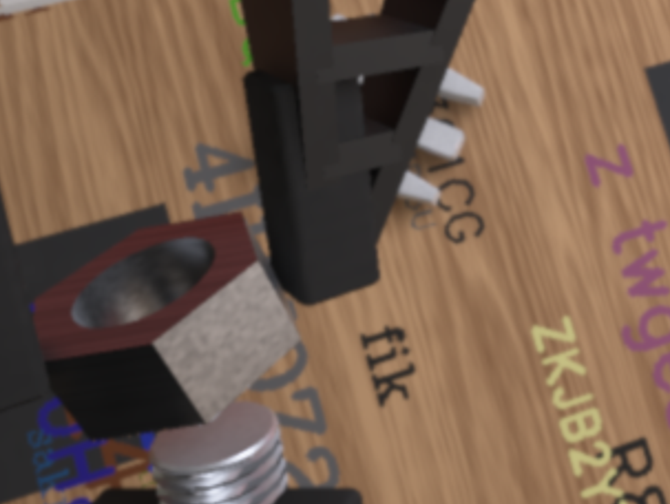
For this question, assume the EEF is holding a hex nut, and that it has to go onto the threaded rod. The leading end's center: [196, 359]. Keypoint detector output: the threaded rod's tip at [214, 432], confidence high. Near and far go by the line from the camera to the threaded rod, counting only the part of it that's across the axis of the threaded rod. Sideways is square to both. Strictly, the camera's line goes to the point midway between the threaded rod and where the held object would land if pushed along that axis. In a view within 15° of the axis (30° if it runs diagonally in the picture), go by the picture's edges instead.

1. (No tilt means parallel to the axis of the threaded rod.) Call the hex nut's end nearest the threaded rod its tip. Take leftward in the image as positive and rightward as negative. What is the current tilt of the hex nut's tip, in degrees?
-16°

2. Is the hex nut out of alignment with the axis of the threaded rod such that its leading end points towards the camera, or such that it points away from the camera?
Away

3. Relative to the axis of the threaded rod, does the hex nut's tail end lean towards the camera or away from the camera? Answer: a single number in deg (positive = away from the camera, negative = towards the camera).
-6

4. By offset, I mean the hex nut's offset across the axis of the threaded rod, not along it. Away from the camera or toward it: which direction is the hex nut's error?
Away from the camera.

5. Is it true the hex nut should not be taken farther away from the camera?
Yes

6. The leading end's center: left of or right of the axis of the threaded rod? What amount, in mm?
0.4 mm left

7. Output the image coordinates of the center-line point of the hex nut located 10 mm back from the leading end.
[146, 281]

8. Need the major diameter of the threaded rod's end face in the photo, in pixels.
132

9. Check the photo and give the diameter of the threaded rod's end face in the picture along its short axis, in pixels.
60

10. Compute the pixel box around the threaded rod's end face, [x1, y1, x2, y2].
[149, 399, 276, 468]

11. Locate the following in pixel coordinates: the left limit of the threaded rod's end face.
[148, 450]

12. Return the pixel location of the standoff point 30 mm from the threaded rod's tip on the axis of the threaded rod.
[159, 146]

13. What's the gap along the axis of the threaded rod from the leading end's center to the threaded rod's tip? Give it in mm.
7.4 mm

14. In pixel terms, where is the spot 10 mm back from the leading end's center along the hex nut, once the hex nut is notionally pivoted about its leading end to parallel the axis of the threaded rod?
[178, 267]

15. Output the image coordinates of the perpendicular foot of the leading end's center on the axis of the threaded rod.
[202, 367]

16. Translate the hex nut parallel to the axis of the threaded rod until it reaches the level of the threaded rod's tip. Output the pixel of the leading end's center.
[208, 423]
